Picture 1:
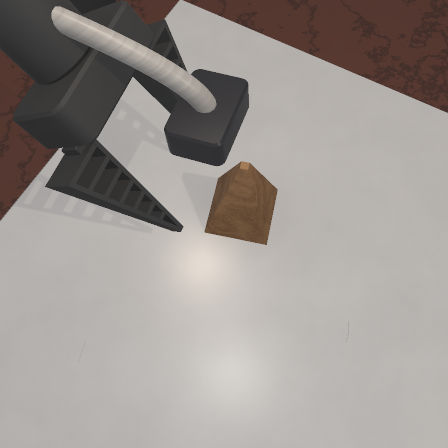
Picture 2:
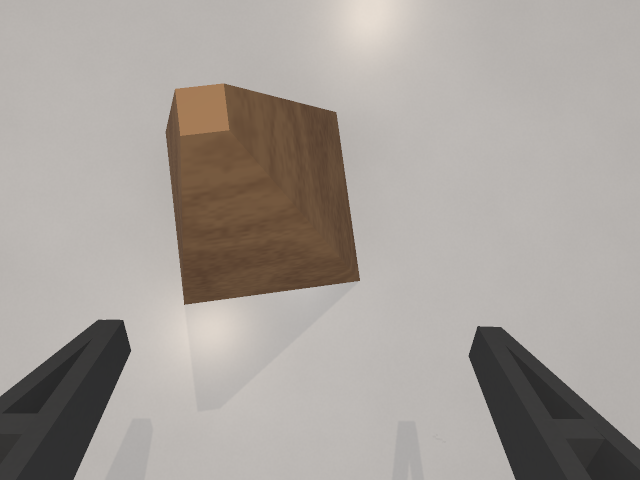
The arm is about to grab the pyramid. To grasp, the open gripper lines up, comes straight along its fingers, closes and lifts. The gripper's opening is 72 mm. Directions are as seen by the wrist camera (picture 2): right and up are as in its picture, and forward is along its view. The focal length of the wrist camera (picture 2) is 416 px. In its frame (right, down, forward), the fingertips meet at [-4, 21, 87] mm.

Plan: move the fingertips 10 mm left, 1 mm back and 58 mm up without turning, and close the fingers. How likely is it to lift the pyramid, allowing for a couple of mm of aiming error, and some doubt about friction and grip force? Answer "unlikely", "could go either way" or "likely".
unlikely

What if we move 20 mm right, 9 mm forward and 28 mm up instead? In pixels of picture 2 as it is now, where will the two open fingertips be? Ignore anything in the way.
[234, 201] and [545, 209]

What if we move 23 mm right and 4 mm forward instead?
[244, 331] and [570, 336]

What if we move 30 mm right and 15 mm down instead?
[274, 408] and [615, 411]
